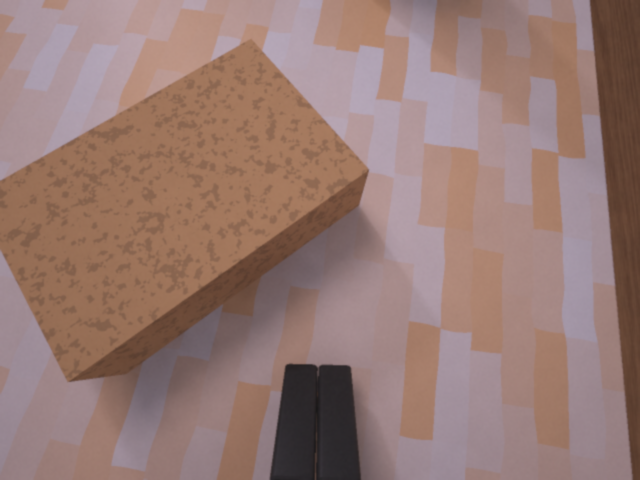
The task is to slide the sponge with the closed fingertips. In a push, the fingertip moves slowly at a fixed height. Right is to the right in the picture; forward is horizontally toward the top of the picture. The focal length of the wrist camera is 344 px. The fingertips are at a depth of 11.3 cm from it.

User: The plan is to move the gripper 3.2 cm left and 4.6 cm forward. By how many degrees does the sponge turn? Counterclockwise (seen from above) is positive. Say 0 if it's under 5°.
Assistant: 0
